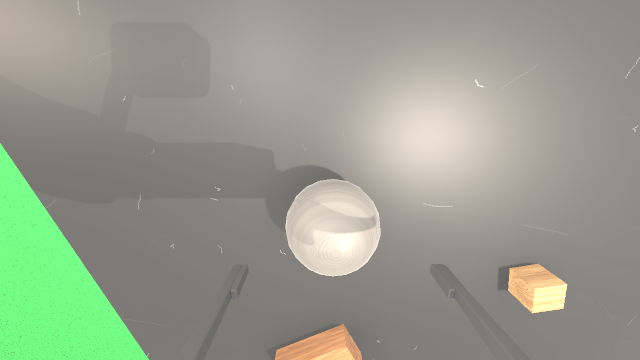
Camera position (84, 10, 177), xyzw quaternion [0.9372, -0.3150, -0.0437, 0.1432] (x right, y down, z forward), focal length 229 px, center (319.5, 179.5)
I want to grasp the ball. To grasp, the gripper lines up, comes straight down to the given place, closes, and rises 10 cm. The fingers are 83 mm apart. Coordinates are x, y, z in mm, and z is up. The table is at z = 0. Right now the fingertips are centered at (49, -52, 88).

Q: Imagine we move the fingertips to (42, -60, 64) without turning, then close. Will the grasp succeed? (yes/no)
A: no
